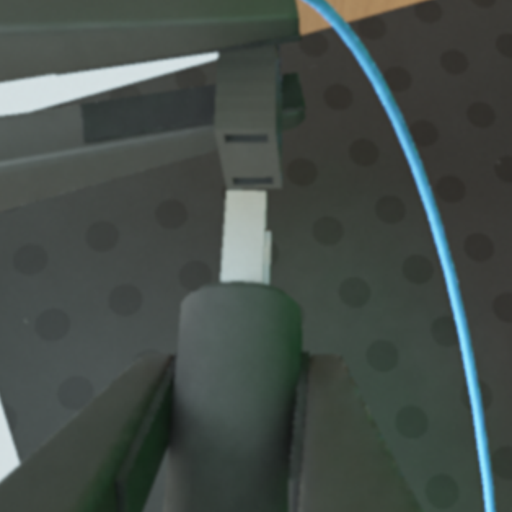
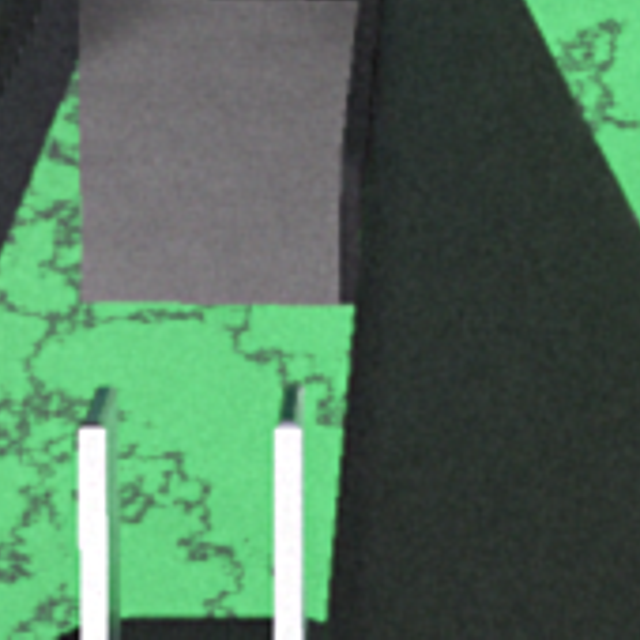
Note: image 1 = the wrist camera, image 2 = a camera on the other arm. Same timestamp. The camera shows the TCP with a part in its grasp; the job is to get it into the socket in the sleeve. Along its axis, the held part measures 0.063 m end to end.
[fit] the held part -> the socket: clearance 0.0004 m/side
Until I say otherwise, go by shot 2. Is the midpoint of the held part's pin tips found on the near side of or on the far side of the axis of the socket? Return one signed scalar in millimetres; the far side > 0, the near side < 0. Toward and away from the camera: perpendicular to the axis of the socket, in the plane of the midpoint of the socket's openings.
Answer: 0.3
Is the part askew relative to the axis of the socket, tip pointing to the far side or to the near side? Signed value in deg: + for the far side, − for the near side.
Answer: 2
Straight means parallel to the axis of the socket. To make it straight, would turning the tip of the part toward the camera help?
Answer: Yes
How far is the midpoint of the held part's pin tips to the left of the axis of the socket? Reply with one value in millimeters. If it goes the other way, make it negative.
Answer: 2.2
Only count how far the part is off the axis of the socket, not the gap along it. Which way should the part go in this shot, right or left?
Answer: It should go right.
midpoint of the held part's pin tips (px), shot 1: [250, 212]
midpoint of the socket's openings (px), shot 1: [249, 160]
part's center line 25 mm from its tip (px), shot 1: [242, 349]
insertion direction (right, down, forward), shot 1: [-0.03, -0.90, 0.43]
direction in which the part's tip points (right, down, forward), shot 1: [-0.01, -0.90, 0.44]
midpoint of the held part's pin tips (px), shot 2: [195, 402]
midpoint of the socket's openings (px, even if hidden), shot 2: [228, 274]
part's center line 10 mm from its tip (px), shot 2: [196, 546]
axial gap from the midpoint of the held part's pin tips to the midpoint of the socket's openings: 8.9 mm
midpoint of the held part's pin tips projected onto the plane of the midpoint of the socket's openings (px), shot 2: [195, 273]
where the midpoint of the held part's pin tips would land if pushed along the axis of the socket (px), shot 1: [251, 167]
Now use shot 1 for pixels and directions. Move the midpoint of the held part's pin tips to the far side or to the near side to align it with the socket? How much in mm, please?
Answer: near side, 2.2 mm
